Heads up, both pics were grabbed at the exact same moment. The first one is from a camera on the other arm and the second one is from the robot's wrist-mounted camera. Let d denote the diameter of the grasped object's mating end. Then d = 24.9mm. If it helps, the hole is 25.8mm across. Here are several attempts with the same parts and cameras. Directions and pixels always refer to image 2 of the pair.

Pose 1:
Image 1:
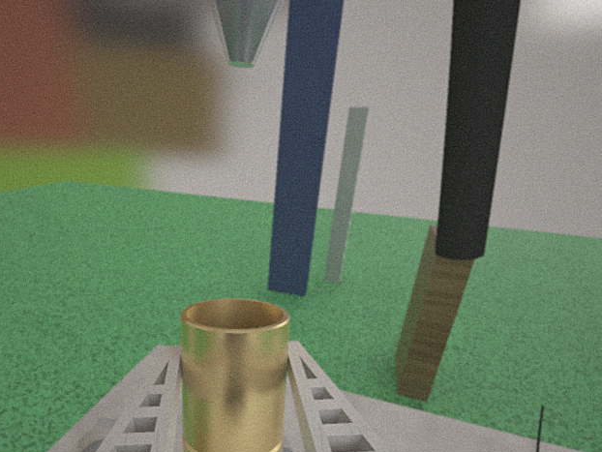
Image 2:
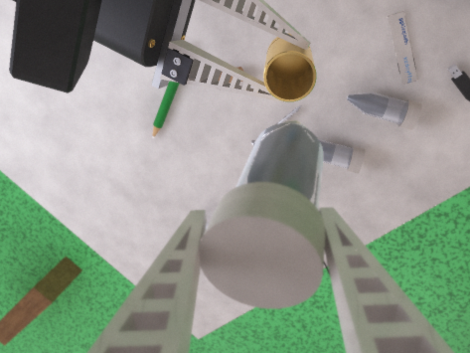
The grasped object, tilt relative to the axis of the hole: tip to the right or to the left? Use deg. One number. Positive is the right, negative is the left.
+8

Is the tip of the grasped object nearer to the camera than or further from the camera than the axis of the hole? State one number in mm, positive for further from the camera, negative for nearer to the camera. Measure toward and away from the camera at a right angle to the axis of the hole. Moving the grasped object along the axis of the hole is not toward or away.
+1

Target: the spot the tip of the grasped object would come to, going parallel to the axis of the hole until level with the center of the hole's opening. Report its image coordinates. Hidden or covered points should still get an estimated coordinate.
[292, 79]

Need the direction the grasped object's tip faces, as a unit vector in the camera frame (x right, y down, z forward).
[0.17, -0.49, 0.85]

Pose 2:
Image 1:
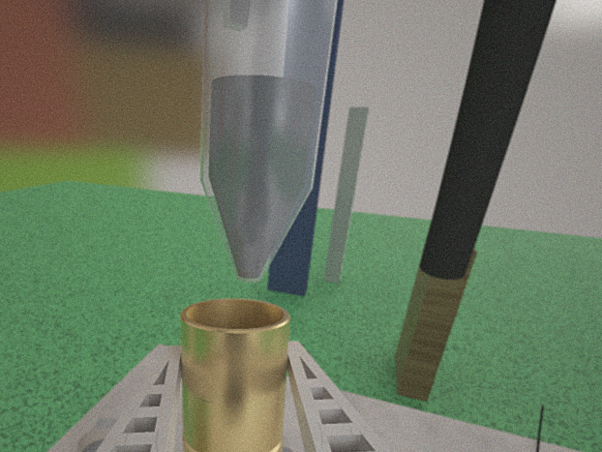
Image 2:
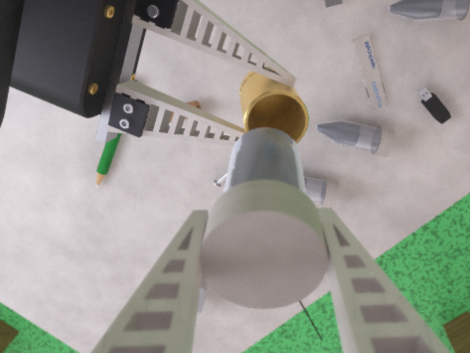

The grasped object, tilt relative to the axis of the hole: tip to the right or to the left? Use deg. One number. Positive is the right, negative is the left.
+7

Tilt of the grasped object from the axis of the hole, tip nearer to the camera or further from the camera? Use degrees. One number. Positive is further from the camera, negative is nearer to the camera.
+2

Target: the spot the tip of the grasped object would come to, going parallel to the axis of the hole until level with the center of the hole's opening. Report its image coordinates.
[263, 124]

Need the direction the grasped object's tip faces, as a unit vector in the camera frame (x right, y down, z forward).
[0.00, -0.45, 0.89]

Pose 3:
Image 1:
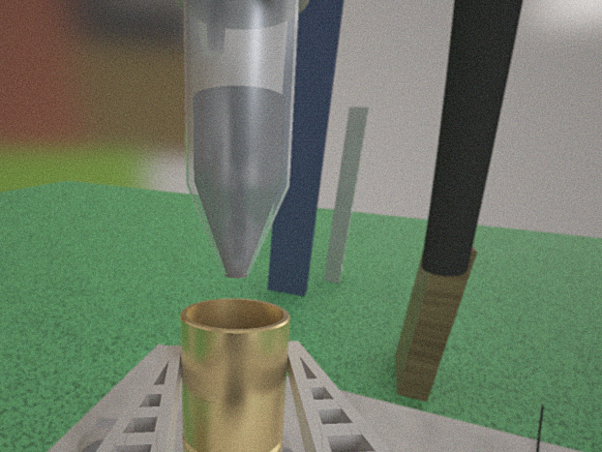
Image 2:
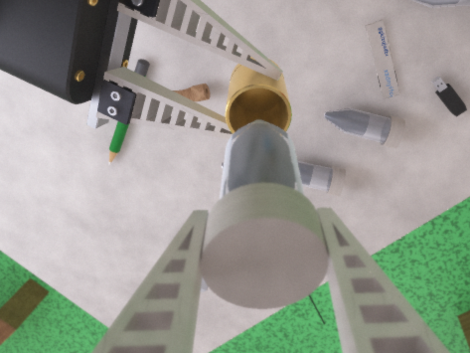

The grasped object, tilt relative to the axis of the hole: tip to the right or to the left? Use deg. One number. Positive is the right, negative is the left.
0

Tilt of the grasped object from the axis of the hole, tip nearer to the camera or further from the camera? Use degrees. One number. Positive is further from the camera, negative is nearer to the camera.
0

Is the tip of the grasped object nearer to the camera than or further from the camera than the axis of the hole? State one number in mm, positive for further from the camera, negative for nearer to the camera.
0

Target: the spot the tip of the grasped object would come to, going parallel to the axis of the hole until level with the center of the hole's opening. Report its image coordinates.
[258, 116]

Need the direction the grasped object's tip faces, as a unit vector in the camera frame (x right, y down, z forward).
[-0.04, -0.50, 0.86]
